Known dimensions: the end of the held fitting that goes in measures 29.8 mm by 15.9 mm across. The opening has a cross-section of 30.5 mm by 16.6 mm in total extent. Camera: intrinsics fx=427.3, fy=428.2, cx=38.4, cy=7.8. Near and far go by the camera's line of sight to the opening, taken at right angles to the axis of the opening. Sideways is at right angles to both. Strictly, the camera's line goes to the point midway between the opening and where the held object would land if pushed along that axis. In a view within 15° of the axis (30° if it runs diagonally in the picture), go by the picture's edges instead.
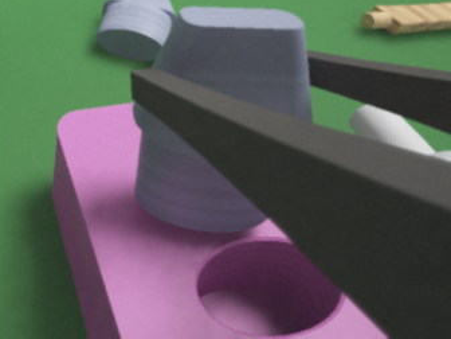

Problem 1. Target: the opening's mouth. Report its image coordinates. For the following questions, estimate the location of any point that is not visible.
[270, 282]
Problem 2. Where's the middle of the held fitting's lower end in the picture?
[201, 201]
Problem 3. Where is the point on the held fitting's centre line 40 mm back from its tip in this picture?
[234, 42]
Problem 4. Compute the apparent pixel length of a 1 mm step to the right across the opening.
6.5
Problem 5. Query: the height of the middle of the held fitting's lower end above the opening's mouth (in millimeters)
3.4 mm
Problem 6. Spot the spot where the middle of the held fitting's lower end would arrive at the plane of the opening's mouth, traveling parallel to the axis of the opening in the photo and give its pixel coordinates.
[198, 210]
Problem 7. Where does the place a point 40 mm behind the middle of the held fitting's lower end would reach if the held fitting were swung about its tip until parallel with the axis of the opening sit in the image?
[259, 64]
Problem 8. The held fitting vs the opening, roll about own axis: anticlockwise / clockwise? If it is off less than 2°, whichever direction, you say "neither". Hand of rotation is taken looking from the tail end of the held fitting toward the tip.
Clockwise
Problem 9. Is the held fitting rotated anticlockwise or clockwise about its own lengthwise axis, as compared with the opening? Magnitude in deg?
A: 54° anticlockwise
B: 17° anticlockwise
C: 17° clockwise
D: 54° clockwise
C
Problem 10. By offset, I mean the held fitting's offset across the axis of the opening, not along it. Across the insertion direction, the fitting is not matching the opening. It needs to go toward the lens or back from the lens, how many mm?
Toward the lens, 4.4 mm.
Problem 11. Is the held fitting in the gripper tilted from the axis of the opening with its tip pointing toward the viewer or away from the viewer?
Toward
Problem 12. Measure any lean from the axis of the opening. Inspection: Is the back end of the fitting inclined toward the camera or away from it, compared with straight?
The back end is inclined 5° away from the camera.
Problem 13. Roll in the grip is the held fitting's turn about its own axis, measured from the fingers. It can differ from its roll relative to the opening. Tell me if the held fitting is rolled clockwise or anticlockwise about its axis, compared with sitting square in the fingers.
Clockwise
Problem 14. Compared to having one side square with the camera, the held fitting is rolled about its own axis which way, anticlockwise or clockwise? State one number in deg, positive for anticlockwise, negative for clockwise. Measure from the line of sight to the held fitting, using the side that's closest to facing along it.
22
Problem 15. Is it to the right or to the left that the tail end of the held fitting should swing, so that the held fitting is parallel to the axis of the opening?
Right
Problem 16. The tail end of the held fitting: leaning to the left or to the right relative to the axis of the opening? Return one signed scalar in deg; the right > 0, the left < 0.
-8
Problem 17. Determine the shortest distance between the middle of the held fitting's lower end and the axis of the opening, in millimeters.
17.8 mm
